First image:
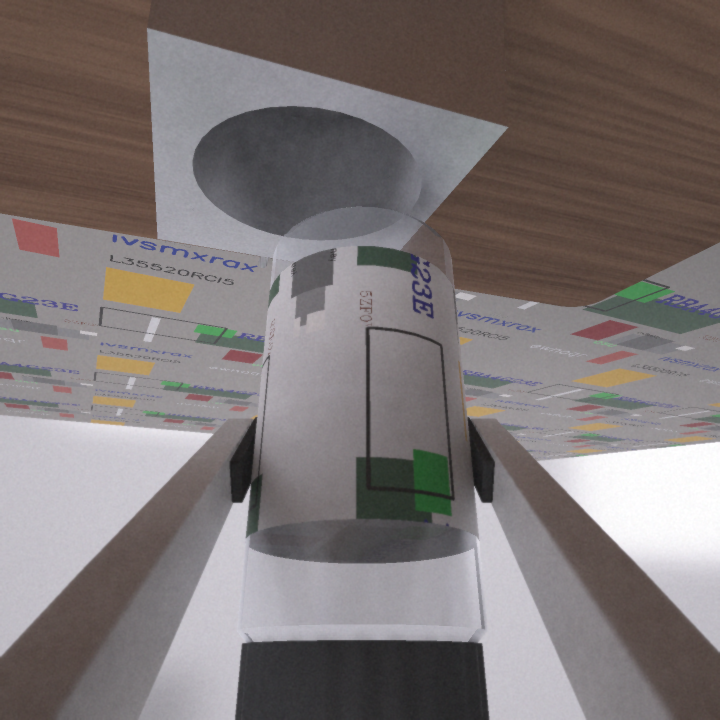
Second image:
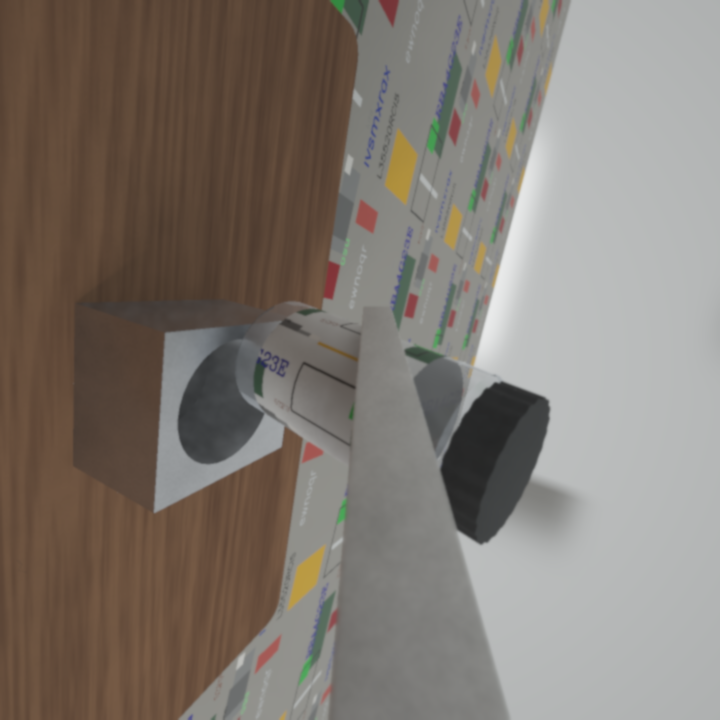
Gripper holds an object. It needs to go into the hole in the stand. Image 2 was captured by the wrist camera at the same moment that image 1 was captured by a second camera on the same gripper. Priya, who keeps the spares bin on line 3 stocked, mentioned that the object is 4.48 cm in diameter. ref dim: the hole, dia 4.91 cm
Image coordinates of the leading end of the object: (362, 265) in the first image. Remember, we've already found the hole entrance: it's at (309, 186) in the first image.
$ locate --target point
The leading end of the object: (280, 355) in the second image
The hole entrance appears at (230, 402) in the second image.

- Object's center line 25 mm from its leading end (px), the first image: (362, 350)
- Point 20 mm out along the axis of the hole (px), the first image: (303, 270)
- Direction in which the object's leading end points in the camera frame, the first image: [0.00, -0.88, 0.47]
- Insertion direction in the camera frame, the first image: [0.03, -0.96, 0.26]
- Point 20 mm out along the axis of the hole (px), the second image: (272, 418)
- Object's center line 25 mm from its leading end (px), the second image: (324, 376)
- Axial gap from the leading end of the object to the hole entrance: 7.9 mm
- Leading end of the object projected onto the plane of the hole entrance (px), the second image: (265, 350)
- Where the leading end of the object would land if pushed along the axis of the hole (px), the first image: (363, 236)
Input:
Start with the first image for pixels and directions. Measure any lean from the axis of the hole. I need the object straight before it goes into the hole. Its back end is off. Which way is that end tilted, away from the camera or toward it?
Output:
Toward the camera.
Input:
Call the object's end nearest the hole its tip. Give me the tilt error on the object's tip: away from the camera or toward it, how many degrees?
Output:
Away from the camera, 13°
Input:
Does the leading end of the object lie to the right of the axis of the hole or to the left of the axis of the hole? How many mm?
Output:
Right, 13.3 mm
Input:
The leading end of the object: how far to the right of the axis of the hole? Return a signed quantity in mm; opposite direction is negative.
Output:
13.3
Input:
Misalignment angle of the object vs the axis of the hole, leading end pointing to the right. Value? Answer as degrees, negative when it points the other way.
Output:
-1
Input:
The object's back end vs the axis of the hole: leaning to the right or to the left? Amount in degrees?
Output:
Right, 1°
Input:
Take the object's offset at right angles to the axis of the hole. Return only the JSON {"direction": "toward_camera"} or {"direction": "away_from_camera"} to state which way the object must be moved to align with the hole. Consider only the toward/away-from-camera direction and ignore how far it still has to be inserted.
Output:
{"direction": "toward_camera"}
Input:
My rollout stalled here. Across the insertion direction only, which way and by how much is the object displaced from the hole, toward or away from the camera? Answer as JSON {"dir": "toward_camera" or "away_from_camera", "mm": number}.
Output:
{"dir": "away_from_camera", "mm": 21.3}
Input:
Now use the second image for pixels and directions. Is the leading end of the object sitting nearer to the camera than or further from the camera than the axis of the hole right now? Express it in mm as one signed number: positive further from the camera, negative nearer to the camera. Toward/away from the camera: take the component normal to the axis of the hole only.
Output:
8.9
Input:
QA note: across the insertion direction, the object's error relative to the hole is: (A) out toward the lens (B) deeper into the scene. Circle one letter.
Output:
B
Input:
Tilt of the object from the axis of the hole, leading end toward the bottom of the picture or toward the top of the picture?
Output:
Up
